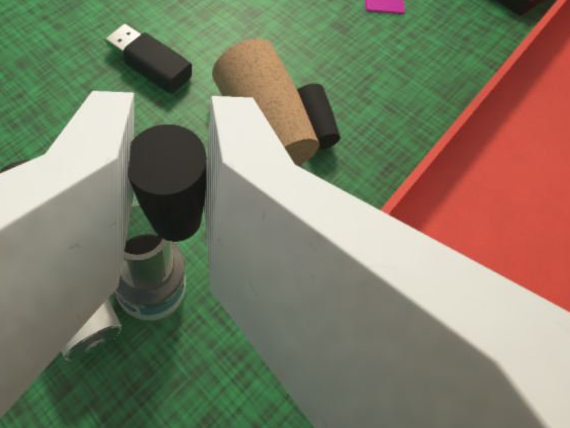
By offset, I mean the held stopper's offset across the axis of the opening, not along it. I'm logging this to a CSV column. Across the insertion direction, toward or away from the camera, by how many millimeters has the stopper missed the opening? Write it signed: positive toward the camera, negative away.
9
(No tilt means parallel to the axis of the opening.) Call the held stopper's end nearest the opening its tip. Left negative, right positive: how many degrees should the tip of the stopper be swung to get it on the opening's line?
-3°
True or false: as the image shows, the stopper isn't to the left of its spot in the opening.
True
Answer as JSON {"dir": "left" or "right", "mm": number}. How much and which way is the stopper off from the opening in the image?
{"dir": "right", "mm": 9}
